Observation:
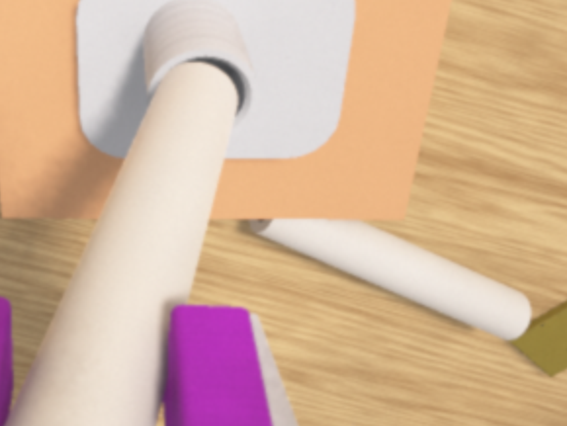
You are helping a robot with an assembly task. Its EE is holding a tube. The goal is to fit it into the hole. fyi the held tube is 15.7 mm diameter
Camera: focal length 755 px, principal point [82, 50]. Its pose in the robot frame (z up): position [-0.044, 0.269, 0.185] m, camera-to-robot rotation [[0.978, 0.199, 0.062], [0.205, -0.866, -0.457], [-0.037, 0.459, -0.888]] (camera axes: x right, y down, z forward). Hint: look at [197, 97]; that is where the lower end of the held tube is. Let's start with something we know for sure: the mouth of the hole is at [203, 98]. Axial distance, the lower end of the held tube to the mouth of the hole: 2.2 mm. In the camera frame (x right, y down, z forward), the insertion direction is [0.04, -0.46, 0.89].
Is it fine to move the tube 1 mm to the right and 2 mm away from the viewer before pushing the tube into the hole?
Not yet. Tilt the tube's rear end 14.9 degrees to the right and 3.9 degrees away from the viewer, pivoting on its tip. Then make that move, and guide it straight in.
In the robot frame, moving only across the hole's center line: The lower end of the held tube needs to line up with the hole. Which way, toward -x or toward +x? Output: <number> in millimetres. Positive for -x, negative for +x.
-2
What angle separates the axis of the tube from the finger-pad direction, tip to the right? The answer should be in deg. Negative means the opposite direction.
15.4
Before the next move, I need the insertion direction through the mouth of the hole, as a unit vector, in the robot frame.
[0.00, 0.00, -1.00]
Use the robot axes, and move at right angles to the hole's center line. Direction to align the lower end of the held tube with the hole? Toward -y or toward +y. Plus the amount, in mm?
-y, 1 mm
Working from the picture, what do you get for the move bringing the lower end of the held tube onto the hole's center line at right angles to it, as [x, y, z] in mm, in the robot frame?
[1.8, -1.1, 0.0]
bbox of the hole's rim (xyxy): [160, 61, 246, 133]
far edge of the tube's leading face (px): [203, 131]
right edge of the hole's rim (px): [245, 90]
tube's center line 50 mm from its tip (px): [135, 272]
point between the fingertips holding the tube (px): [89, 348]
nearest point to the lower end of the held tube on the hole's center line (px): [204, 104]
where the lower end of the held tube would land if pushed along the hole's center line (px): [196, 91]
